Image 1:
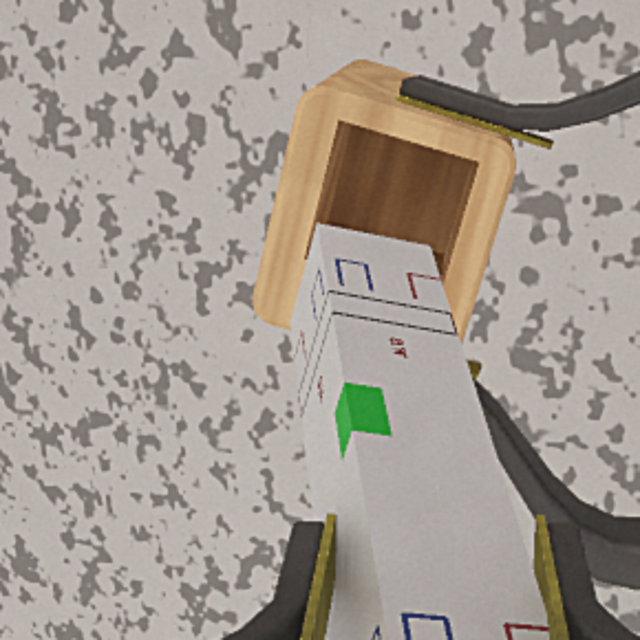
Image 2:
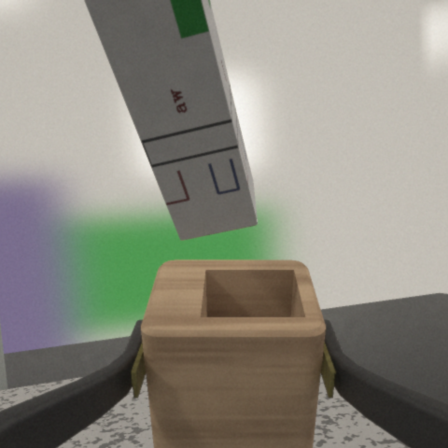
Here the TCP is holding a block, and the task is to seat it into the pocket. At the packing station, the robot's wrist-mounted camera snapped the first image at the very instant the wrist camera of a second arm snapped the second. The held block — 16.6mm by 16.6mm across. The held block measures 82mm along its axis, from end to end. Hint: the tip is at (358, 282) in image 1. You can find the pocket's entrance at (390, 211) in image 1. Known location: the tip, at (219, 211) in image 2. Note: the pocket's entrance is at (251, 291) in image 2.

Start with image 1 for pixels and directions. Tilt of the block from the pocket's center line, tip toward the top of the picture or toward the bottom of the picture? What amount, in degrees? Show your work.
Tip at (358, 282)
50 mm back along its center line: (407, 511)
If it were straight, that would be at (314, 397)
The difference has a component of 124.3 px toward the bottom of the picture
At about 8.45 px/mm, that's 124.3 / 8.45 = 14.7 mm
Its tail end leans asin(14.7 / 50) = 17° that way, so its tip points toward the top of the picture
Answer: up, 17 degrees
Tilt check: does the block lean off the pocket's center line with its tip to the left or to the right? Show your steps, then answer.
Tip at (358, 282)
50 mm back along its center line: (407, 511)
If it were straight, that would be at (314, 397)
The difference has a component of 86.4 px to the right
At about 9.16 px/mm, that's 86.4 / 9.16 = 9.4 mm
Its tail end leans asin(9.4 / 50) = 11° that way, so its tip points to the left
Answer: left
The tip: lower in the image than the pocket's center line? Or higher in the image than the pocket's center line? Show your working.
Tip at (358, 282), pocket at (390, 211)
Gap along the axis ≈ 19.4 mm
Pushed straight in, it lands at (369, 252)
Its miss has a component of 41.4 px toward the bottom of the picture
Scale that way ≈ 6.22 px/mm
Offset = 41.4 / 6.22 = 6.7 mm
Answer: lower
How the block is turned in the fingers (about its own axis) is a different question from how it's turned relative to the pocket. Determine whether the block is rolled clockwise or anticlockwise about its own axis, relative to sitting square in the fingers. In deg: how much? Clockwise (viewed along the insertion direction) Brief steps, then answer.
Across its tip, its midline runs from (308, 272) to (407, 291)
Square in the fingers, that would run from (306, 286) to (410, 278)
So it's rolled about 17° clockwise
Answer: clockwise, 17 degrees
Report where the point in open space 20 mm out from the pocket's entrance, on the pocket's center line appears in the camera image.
(380, 237)
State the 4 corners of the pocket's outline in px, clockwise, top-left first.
(338, 119), (479, 162), (439, 298), (303, 259)
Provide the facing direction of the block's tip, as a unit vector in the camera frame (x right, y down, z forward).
[-0.17, -0.63, 0.76]
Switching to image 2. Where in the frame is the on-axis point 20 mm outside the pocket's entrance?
(252, 211)
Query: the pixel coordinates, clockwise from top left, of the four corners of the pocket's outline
(205, 269), (293, 269), (305, 317), (200, 317)
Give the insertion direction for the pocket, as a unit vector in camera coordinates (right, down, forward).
[0.00, 0.88, 0.47]
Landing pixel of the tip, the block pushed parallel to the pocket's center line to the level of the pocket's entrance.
(220, 288)
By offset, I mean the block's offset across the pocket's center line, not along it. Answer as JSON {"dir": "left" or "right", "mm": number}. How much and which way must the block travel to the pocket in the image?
{"dir": "right", "mm": 7.4}
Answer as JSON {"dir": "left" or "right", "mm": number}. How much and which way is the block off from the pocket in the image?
{"dir": "left", "mm": 7.4}
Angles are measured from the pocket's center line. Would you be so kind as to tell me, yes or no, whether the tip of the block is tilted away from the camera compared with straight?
Yes
